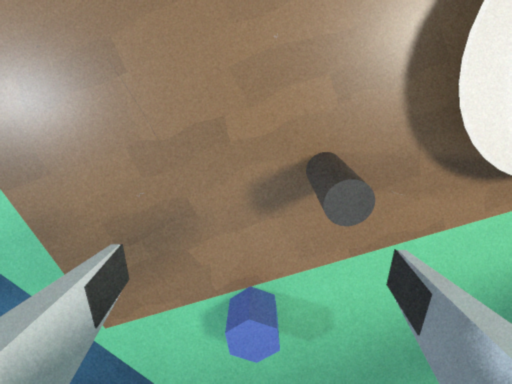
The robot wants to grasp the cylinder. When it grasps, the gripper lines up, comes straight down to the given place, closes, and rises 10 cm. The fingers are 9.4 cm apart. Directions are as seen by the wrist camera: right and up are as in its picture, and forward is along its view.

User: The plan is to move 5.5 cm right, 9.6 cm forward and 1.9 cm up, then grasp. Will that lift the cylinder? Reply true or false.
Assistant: true
